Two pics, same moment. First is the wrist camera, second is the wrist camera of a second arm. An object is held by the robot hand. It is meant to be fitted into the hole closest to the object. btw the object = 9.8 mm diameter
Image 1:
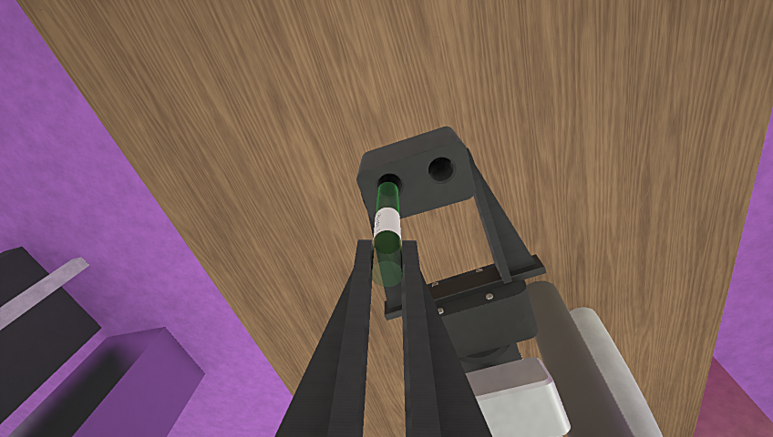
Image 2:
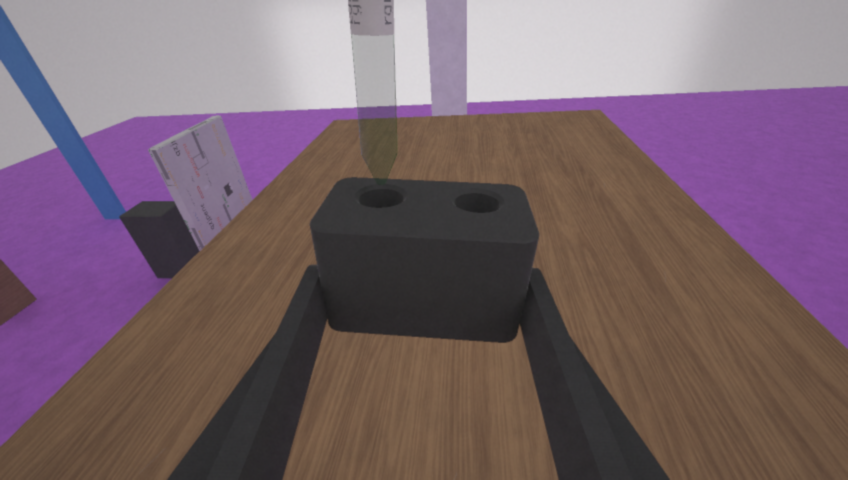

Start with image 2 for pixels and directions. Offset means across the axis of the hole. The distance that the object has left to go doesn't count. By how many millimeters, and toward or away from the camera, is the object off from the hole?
1.9 mm away from the camera.
